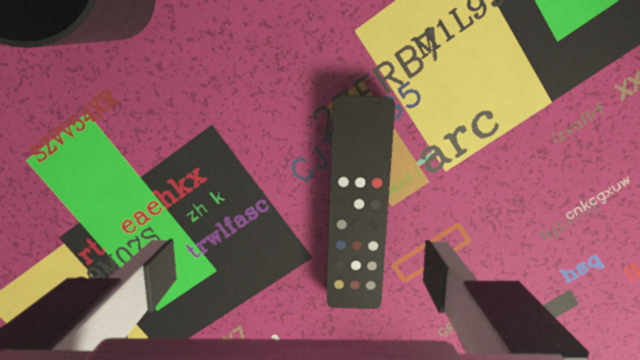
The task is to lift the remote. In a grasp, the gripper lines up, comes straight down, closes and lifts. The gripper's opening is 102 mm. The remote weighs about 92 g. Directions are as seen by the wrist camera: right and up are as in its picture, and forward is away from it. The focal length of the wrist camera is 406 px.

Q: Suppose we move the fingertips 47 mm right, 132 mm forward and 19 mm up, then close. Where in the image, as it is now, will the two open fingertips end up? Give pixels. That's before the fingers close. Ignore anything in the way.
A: (302, 198) and (441, 199)

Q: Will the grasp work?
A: Yes.

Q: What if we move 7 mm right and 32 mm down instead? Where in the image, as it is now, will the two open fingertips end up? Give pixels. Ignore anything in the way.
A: (193, 335) and (441, 337)

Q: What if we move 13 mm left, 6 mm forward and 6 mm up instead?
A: (151, 241) and (390, 242)
